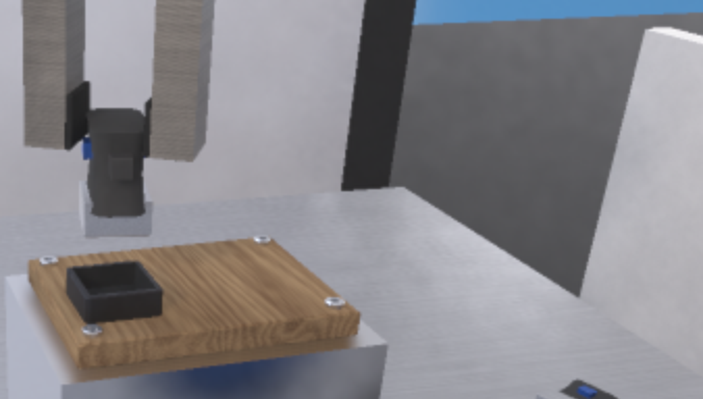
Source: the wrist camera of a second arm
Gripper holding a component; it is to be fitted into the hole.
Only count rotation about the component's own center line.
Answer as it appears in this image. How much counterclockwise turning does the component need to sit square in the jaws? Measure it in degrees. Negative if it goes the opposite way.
-21.1
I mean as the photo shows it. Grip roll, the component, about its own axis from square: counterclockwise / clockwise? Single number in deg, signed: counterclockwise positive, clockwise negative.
+21.1
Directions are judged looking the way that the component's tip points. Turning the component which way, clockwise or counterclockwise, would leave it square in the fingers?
clockwise
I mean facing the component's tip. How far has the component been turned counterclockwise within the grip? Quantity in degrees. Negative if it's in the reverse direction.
-21.1
